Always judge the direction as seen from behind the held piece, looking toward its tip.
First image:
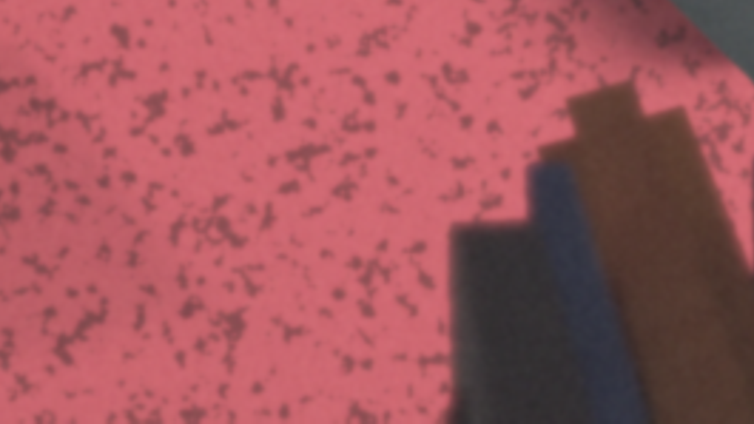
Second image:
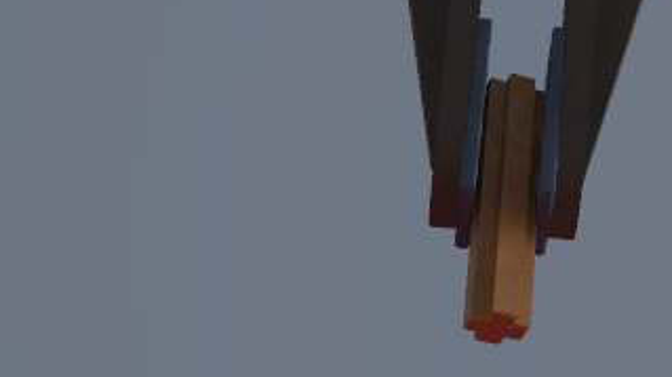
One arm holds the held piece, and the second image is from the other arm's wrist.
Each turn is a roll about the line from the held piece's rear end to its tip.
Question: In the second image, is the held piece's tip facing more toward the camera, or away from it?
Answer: Toward
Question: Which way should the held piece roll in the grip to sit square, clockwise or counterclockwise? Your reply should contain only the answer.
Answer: Clockwise
